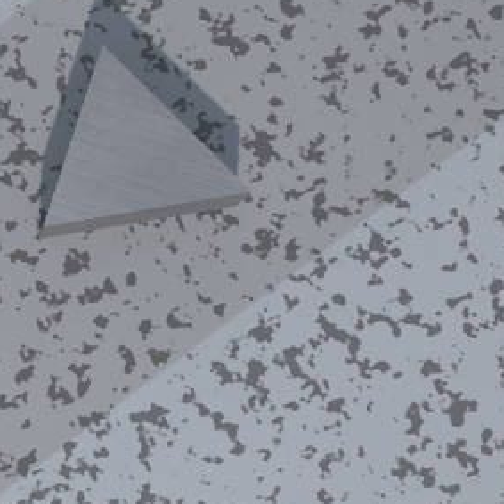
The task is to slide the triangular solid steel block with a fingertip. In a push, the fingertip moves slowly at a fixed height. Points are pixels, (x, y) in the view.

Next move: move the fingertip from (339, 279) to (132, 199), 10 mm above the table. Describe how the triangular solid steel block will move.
It slides along with almost no turn.
